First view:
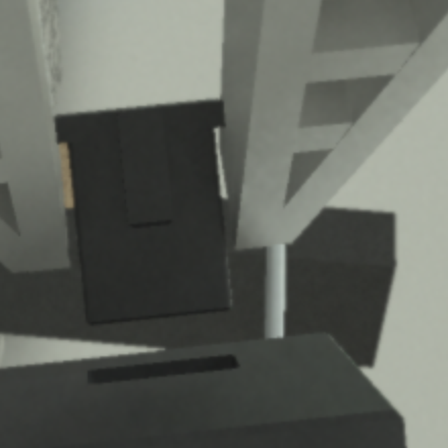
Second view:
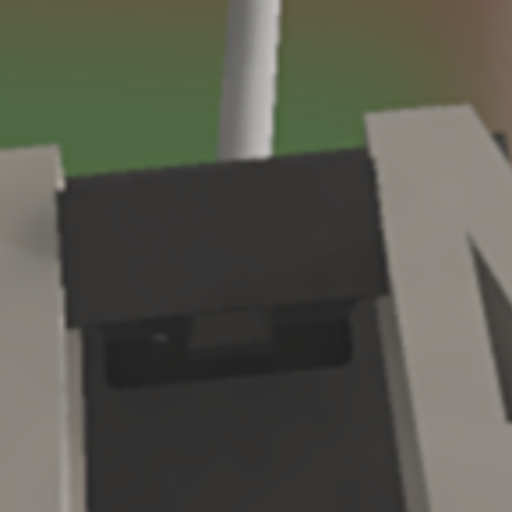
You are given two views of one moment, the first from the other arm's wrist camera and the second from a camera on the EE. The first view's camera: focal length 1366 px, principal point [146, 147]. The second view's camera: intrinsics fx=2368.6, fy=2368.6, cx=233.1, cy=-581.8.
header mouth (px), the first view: [162, 369]
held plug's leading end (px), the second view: [224, 276]
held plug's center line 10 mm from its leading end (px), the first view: [145, 182]
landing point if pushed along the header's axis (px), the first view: [163, 364]
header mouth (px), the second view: [225, 321]
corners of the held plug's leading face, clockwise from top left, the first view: [86, 315], [226, 300], [233, 310], [86, 326]
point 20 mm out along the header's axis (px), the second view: [221, 284]
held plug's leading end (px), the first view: [158, 313]
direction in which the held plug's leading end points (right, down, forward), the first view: [0.10, 0.99, 0.07]
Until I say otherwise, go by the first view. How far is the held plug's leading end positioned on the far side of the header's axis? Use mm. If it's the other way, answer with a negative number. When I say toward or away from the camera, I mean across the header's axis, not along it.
+1.6
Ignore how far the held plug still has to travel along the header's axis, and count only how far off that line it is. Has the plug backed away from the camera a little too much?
Yes
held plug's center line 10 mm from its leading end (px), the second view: [222, 254]
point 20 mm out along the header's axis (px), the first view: [135, 103]
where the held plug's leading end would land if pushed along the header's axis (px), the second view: [225, 284]
